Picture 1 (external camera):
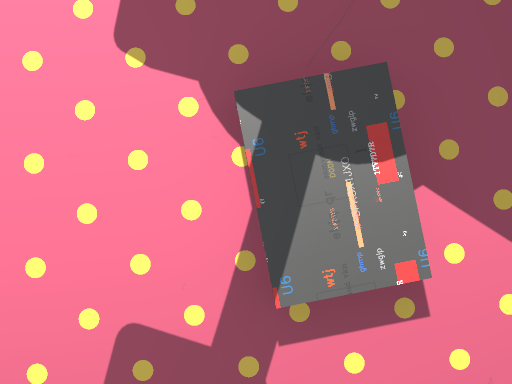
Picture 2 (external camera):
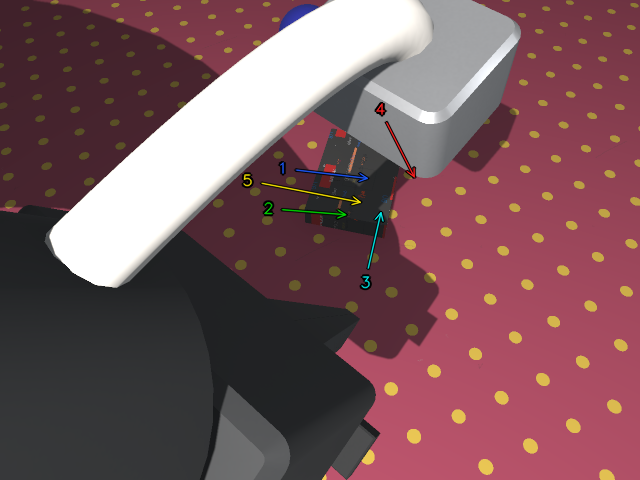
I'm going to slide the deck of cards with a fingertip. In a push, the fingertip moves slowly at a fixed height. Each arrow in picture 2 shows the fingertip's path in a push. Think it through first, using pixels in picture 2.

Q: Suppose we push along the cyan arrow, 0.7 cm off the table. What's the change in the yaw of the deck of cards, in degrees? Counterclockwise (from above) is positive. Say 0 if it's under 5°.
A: Center of mass: [356, 180]
Path: [368, 268] to [380, 212]
Looking along the push, its line passes 2.7 cm right of the center of mass.
Pushing on the right turns it counterclockwise.
Answer: 14
